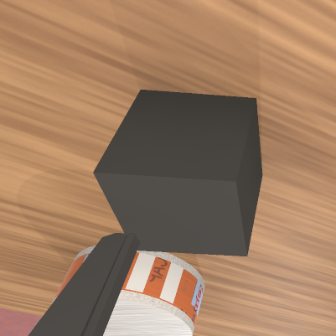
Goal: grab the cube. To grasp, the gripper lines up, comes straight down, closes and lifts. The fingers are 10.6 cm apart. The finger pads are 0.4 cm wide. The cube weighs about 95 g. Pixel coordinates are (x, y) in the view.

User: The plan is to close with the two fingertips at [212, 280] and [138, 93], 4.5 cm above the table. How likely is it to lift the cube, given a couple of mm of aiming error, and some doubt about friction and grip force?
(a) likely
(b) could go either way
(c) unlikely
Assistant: b
